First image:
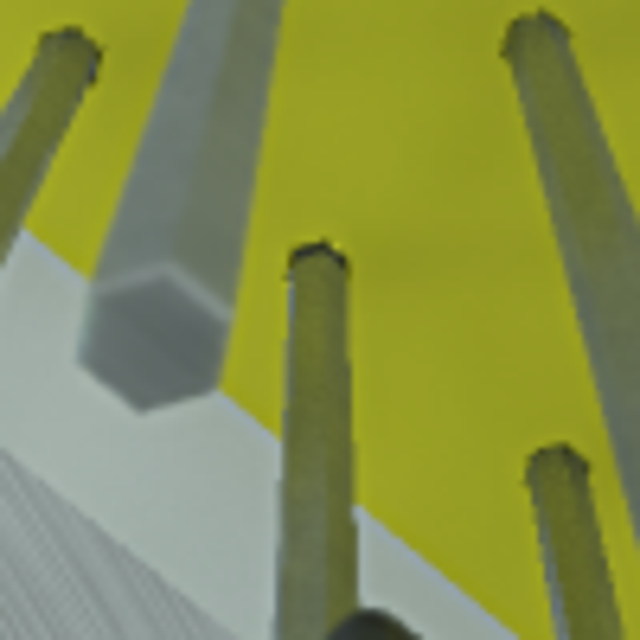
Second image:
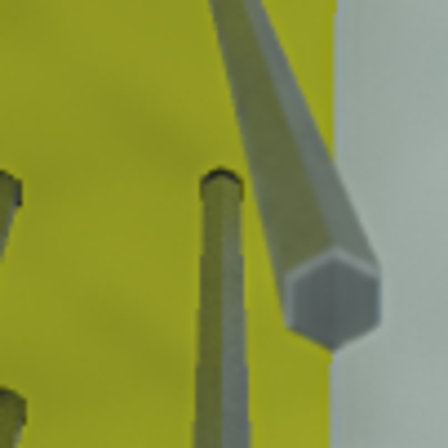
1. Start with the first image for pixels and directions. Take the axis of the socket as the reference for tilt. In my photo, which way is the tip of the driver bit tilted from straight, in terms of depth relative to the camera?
Away from the camera

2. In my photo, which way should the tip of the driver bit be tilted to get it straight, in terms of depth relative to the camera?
Toward the camera
